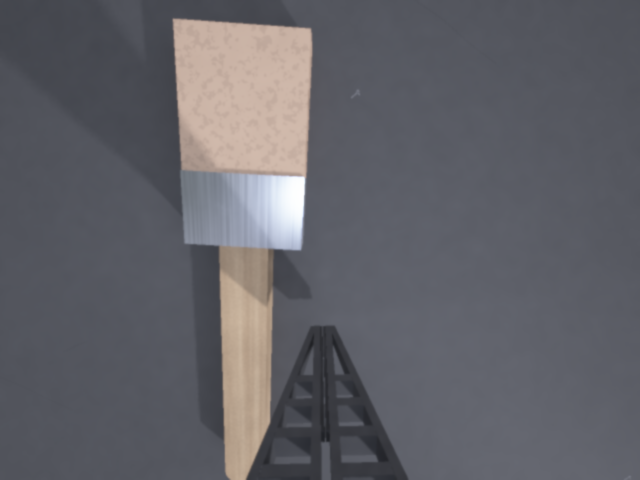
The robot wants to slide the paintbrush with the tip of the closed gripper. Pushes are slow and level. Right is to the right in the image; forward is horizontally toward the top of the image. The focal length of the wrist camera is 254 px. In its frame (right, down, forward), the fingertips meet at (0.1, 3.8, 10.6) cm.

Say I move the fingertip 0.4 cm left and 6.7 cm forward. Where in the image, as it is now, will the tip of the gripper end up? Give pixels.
(310, 164)

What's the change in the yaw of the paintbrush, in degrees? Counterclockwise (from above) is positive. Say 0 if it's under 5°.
0

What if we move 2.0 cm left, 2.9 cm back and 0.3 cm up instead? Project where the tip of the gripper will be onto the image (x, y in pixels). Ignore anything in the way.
(275, 393)
